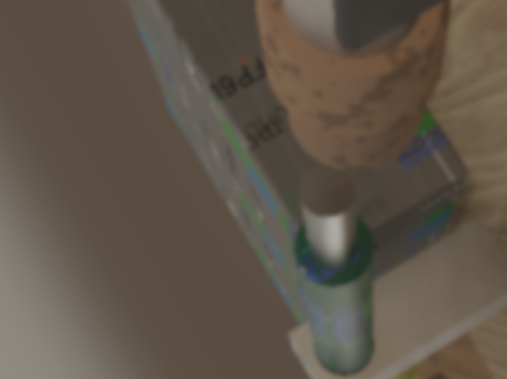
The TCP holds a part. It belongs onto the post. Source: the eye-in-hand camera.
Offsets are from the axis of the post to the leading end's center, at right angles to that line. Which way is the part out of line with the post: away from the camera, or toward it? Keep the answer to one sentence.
It is out of line away from the camera.

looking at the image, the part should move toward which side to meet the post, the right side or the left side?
the left side

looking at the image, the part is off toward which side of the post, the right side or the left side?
the right side
